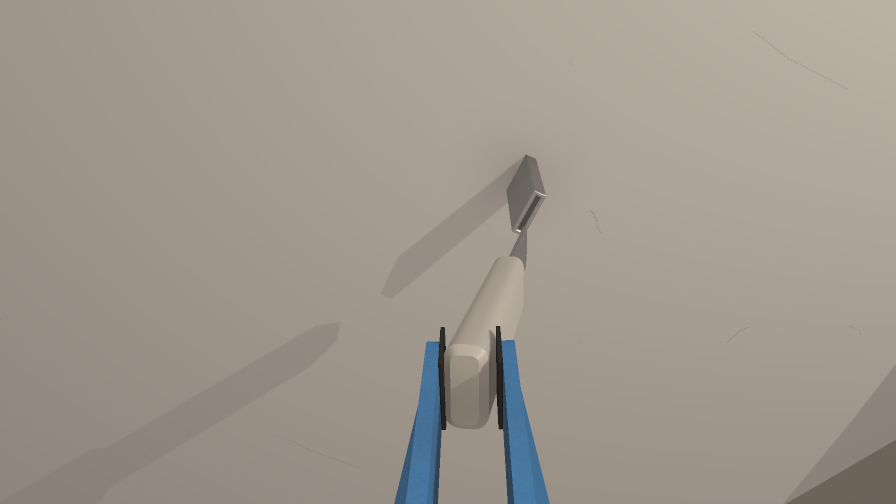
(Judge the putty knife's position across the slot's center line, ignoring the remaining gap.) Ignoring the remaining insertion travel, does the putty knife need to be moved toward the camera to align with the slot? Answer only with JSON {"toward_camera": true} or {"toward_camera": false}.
{"toward_camera": true}
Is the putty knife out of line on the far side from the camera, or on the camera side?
On the far side from the camera, 5.0 mm.
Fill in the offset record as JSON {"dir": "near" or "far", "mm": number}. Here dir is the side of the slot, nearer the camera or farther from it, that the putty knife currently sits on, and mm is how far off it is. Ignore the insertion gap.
{"dir": "far", "mm": 5.0}
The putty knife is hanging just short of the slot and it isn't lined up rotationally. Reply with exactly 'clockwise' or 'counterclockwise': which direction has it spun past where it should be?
counterclockwise
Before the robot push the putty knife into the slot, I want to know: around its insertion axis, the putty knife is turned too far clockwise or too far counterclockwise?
Too far counterclockwise
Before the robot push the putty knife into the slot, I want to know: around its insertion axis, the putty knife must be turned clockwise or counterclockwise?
Clockwise
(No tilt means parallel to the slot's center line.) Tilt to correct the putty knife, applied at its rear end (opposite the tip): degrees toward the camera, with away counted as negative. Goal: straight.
-14°
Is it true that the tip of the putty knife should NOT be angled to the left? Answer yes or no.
no
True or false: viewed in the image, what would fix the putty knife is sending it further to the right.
True
